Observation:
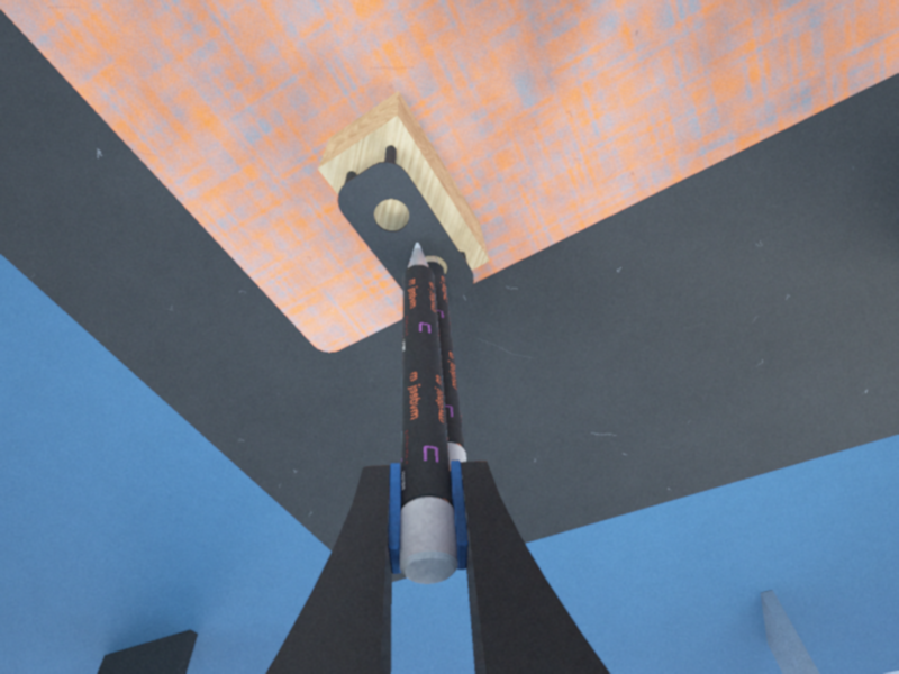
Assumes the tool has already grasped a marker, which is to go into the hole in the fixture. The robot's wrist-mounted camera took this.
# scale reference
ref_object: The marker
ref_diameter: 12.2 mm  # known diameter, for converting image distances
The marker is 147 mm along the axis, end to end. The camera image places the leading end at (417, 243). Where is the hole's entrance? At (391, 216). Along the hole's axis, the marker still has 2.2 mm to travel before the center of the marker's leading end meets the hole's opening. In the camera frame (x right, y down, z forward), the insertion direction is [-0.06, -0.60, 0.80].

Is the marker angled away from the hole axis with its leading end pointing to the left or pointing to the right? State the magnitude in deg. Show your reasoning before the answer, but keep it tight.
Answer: Leading end at (417, 243)
50 mm back along its center line: (419, 308)
If it were straight, that would be at (419, 308)
The difference has a component of 0.0 px to the right
At about 2.8 px/mm, that's 0.0 / 2.8 = 0.0 mm
Its back end leans asin(0.0 / 50) = 0° that way
Answer: 0°

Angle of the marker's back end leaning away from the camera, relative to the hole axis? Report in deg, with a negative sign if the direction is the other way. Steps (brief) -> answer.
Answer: Leading end at (417, 243)
50 mm back along its center line: (419, 308)
If it were straight, that would be at (419, 308)
The difference has a component of 0.0 px nearer to the camera
At about 2.31 px/mm, that's 0.0 / 2.31 = 0.0 mm
Its back end leans asin(0.0 / 50) = 0° that way
Answer: 0

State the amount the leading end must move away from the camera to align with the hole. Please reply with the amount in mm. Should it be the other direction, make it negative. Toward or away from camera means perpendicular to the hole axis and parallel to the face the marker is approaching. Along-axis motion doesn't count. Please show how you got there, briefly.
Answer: Leading end at (417, 243), hole at (391, 216)
Gap along the axis ≈ 2.2 mm
Pushed straight in, it lands at (417, 241)
Its miss has a component of 24.6 px further from the camera
Scale that way ≈ 2.14 px/mm
Offset = 24.6 / 2.14 = 11.5 mm
Answer: -11.5
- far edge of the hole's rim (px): (391, 232)
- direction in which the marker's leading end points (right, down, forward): [-0.06, -0.60, 0.80]
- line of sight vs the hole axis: 24°
